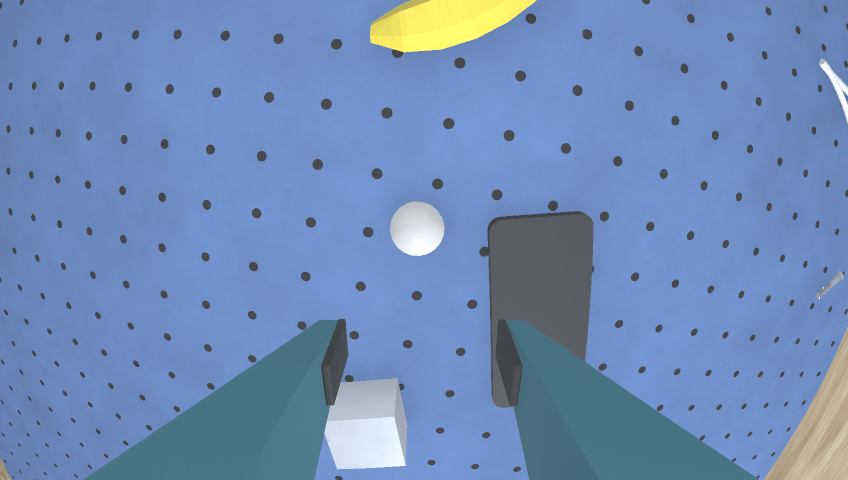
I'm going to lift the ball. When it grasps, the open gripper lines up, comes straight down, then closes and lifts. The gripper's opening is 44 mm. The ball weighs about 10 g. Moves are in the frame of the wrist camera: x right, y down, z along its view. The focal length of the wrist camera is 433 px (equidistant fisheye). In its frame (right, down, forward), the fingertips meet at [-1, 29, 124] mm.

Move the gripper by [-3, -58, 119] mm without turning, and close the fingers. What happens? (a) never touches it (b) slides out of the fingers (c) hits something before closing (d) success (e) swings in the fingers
a
